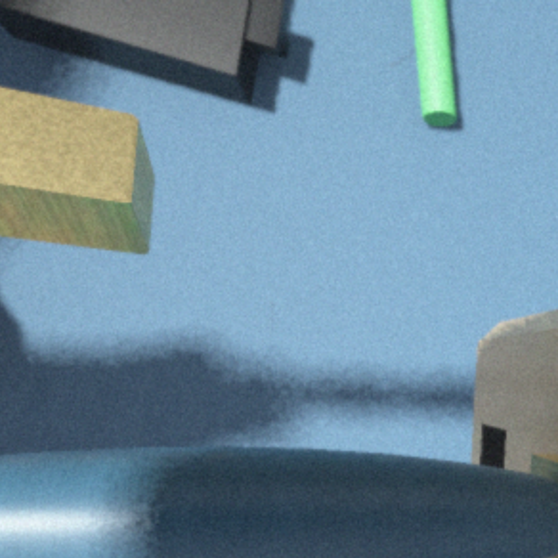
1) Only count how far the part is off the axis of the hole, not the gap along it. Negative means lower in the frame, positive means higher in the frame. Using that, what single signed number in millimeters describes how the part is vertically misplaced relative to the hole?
+22.6 mm

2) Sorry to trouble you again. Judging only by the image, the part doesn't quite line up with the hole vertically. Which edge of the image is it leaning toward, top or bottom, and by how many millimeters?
Top, 22.6 mm
